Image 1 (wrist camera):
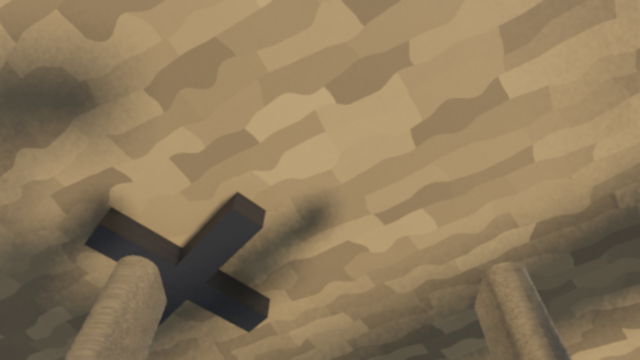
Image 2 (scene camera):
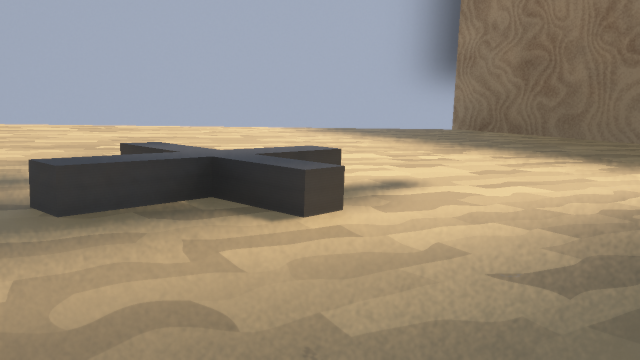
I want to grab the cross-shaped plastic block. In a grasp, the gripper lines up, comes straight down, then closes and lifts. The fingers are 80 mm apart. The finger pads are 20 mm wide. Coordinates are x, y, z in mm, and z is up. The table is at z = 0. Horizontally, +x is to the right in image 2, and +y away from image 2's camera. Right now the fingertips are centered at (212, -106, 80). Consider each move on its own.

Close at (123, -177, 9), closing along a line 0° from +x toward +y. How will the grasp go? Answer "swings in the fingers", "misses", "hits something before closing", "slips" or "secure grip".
hits something before closing

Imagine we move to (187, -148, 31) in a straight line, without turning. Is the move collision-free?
Yes.

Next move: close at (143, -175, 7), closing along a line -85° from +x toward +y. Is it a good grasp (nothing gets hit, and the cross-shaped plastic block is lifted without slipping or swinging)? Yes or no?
Yes
